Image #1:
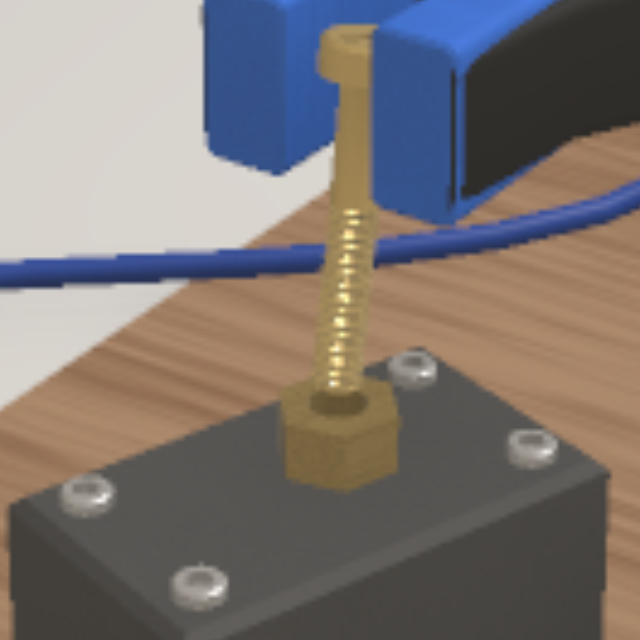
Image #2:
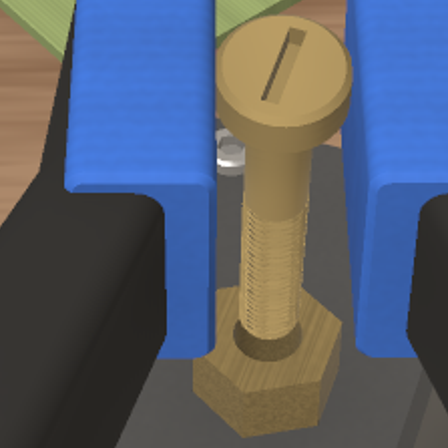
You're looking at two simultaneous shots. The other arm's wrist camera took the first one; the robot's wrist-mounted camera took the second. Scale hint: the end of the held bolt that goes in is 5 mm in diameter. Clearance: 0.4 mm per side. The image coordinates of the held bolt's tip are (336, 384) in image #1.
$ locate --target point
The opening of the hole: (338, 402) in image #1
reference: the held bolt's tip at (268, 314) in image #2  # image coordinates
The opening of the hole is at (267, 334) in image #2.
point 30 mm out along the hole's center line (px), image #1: (339, 118)
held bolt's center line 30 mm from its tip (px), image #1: (366, 83)
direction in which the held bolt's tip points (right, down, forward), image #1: [-0.11, 0.96, 0.25]
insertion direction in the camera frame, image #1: [-0.03, 0.92, 0.40]
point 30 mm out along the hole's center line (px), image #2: (276, 72)
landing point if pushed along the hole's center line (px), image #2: (268, 330)
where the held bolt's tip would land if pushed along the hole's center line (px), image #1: (336, 404)
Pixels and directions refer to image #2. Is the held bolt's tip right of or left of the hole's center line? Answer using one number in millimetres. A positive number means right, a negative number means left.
0
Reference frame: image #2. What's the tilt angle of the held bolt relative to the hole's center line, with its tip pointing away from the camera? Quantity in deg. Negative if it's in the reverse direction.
9.8
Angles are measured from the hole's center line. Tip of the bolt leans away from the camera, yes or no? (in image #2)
Yes
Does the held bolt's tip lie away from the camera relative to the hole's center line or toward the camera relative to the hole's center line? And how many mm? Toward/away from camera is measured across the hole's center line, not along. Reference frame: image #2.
0 mm
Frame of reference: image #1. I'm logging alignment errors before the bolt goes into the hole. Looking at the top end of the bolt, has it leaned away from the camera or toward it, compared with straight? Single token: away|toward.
away
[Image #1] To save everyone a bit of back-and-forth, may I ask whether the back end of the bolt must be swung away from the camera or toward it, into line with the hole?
Toward
